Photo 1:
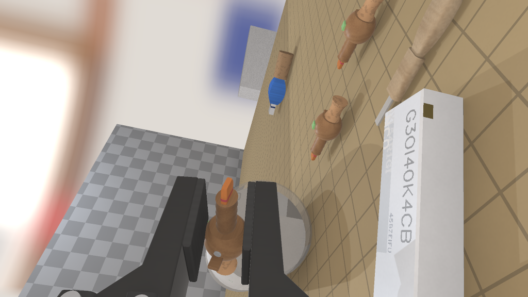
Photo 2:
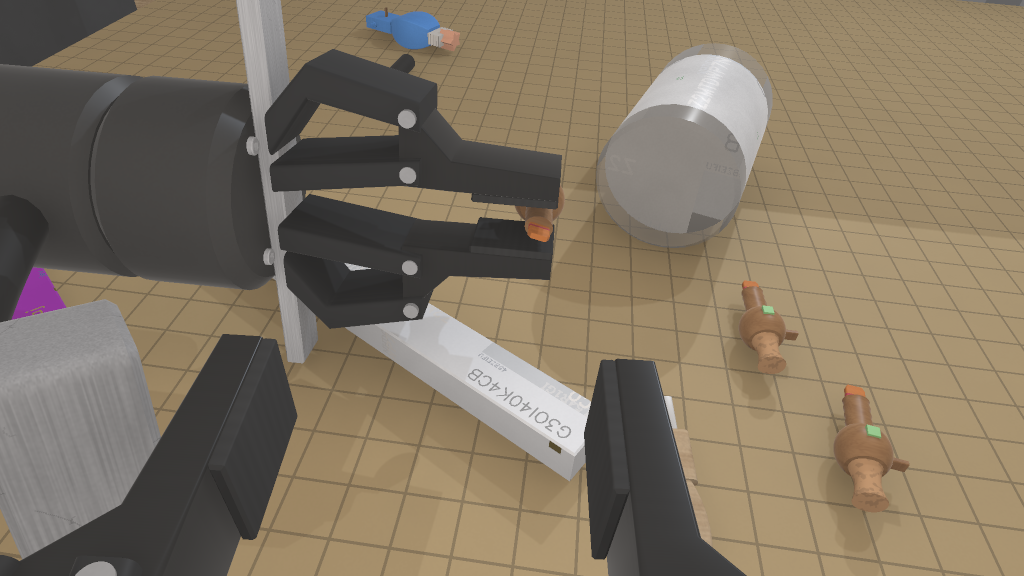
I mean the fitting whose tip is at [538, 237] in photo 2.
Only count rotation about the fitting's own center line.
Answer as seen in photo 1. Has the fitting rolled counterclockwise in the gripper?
no
